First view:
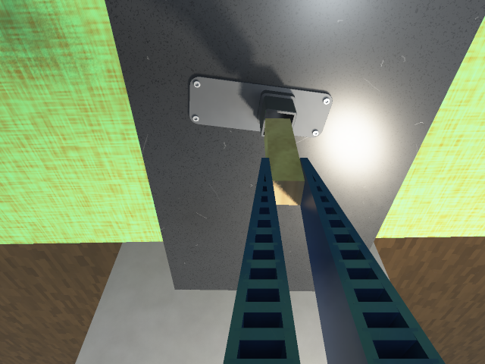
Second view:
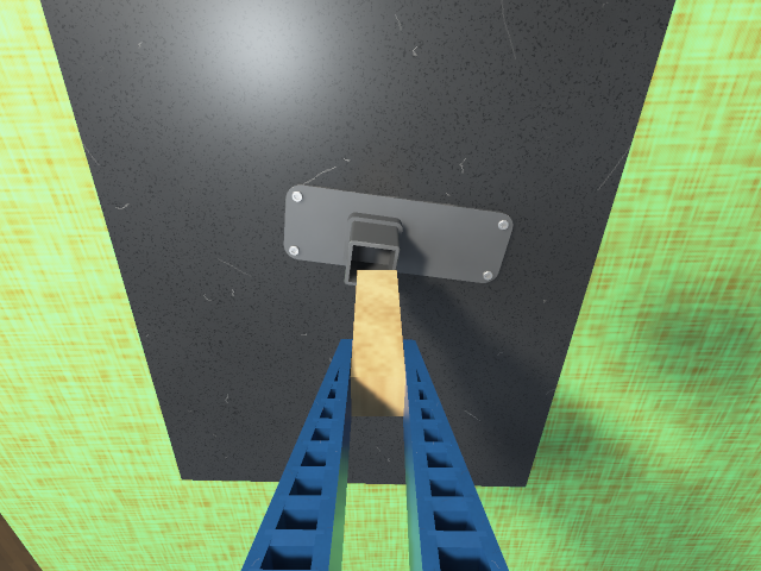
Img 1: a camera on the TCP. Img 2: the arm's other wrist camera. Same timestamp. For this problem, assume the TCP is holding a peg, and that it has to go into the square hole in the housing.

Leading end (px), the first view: [276, 129]
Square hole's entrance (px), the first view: [278, 125]
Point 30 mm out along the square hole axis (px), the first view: [282, 148]
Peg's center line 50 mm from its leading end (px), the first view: [283, 175]
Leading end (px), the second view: [376, 286]
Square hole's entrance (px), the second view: [371, 266]
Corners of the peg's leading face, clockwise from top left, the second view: [357, 270], [396, 270], [395, 303], [357, 302]
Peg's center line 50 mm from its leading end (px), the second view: [377, 366]
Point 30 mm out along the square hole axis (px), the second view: [370, 303]
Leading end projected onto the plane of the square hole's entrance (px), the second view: [377, 273]
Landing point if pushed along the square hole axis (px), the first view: [275, 120]
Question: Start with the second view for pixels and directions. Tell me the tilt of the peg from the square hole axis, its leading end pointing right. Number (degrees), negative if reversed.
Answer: -1
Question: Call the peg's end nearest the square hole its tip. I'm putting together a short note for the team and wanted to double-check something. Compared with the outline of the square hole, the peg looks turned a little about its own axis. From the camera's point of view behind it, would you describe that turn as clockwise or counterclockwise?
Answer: Counterclockwise
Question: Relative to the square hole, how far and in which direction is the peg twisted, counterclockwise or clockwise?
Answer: It's twisted 8° counterclockwise.
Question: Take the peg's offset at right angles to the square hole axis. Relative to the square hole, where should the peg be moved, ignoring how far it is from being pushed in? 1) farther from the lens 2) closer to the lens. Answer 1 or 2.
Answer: 2
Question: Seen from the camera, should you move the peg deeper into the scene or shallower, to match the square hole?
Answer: Shallower
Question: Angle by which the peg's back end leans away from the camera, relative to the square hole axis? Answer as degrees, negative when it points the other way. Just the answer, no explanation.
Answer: 0
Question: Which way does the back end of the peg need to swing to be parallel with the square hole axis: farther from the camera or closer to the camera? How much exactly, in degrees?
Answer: 0 degrees
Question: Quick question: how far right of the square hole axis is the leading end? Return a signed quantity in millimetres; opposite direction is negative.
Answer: 2.5
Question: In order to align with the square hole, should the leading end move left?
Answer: Yes
